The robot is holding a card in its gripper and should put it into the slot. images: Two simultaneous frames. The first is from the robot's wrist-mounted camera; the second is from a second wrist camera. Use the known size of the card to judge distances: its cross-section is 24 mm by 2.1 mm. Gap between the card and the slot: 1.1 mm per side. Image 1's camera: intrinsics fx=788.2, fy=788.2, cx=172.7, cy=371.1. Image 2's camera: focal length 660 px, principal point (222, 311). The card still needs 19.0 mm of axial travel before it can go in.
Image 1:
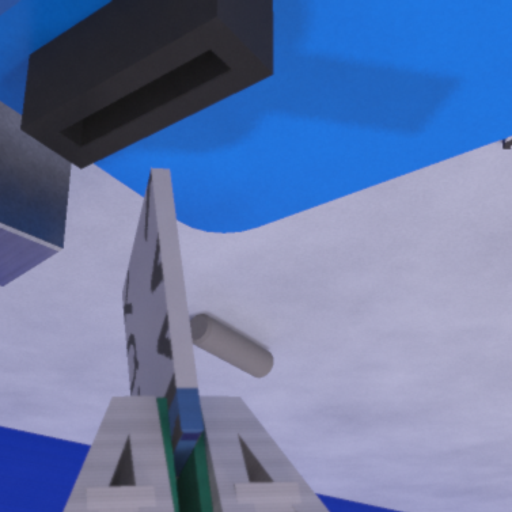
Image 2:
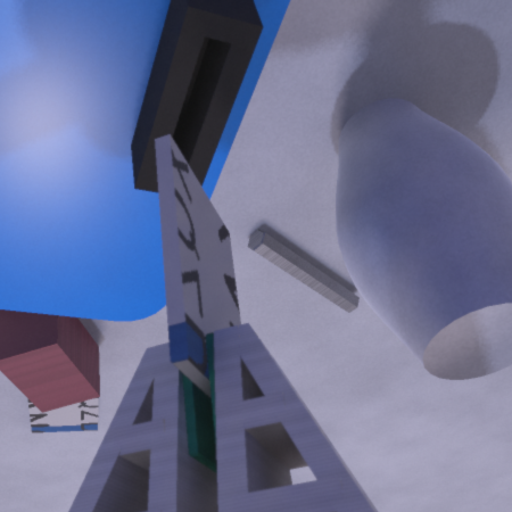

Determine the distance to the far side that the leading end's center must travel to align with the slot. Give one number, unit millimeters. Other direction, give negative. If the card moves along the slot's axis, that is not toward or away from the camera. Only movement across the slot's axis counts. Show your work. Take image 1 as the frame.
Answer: Image 1: leading end at (143, 236), slot at (139, 103)
Image 2: leading end at (195, 189), slot at (193, 115)
Let g be the gap along the axis, d the offset away from image 1's camera, and s the offset to the right in image 1
s ≈ 1.4 mm
In image 1 it looks 15.4 mm out along the axis: 0.78 g + 0.62 d - 0.01 s = 15.4
In image 2 it looks 10.1 mm out along the axis: 0.55 g - 0.78 d + 0.28 s = 10.1
Solving: g = 19.0 mm, d = 1.0 mm
Answer: -1.0
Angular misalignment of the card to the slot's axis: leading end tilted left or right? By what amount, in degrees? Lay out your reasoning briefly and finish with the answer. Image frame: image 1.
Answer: Leading end at (143, 236)
20 mm back along its center line: (158, 378)
If it were straight, that would be at (134, 390)
The difference has a component of 22.1 px right
At about 8.88 px/mm, that's 22.1 / 8.88 = 2.5 mm
Its back end leans asin(2.5 / 20) = 7° that way, so its leading end points left
Answer: Left, 7°
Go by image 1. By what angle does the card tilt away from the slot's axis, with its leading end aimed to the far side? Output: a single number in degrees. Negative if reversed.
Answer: 9
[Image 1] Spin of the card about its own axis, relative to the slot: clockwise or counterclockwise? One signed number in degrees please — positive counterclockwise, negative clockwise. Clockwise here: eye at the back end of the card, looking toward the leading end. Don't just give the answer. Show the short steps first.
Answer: Across its leading end, its midline runs from (134, 236) to (151, 236)
Matched to the slot, that would run from (137, 232) to (148, 240)
So it's rolled about 40° counterclockwise
Answer: 40
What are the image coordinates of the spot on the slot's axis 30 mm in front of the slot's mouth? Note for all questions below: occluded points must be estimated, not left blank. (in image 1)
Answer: (126, 314)
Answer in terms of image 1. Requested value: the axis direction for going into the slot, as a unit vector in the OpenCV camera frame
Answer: [0.04, -0.94, 0.34]
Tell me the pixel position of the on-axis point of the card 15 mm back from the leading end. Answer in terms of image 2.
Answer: (205, 277)
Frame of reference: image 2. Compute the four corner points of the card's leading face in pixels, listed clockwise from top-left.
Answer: (154, 137), (169, 132), (229, 231), (216, 234)
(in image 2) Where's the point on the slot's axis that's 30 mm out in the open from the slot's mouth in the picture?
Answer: (217, 241)
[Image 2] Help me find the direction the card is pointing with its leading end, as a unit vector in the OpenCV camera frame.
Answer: [-0.10, -0.87, 0.48]
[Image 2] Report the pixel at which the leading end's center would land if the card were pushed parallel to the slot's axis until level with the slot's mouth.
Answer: (182, 115)
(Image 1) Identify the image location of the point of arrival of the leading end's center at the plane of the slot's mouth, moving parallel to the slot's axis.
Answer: (150, 109)
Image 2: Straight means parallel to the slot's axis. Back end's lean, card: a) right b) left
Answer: b
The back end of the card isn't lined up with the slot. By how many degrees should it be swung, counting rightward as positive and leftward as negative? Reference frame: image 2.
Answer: +3°
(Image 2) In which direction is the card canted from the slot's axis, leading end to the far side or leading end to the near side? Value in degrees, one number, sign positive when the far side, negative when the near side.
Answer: -11
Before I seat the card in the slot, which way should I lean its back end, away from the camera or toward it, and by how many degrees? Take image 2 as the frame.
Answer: Toward the camera, by 11 degrees.
